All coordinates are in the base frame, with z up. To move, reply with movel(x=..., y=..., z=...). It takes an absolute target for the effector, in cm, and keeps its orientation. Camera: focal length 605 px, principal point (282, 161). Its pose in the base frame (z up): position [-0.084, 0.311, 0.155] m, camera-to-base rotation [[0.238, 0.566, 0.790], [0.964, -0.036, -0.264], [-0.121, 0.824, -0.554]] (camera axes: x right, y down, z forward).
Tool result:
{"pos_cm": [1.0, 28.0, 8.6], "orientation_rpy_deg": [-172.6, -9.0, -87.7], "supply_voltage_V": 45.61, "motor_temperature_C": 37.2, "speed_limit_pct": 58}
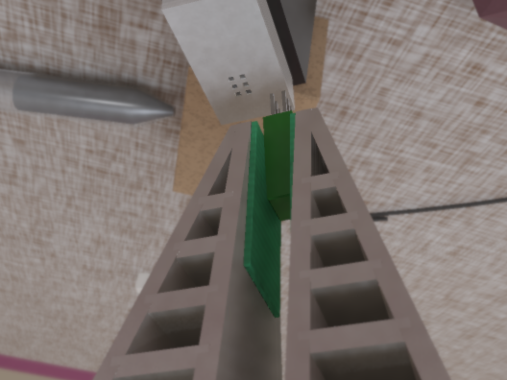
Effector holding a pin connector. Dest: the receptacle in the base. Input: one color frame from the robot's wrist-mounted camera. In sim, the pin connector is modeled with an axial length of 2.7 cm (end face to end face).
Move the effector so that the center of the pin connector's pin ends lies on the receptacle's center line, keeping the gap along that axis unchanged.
movel(x=1.0, y=27.1, z=8.8)
